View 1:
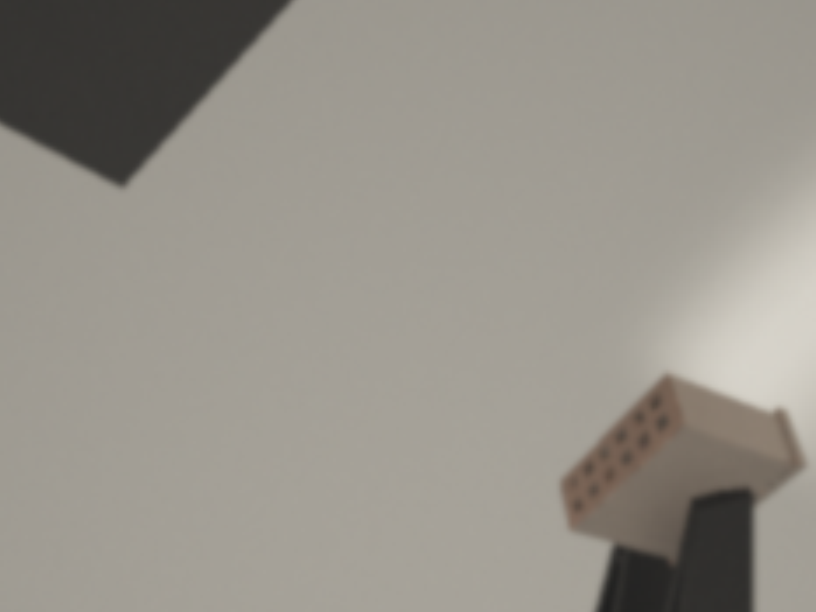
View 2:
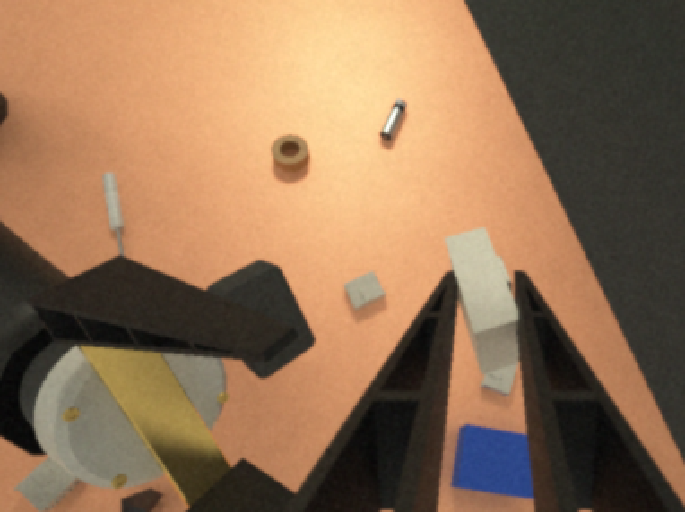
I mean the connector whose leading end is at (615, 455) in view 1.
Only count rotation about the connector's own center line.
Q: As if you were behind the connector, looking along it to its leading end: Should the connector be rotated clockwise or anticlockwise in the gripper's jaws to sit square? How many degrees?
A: 17 deg clockwise
